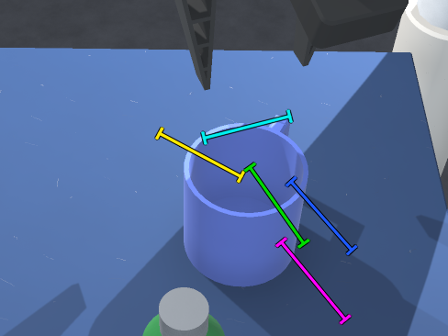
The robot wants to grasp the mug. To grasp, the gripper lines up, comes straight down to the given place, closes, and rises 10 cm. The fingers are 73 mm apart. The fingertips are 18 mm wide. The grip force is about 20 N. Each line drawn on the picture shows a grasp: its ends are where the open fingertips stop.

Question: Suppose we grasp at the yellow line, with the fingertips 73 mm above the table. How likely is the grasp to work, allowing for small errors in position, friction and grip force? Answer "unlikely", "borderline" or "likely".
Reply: likely
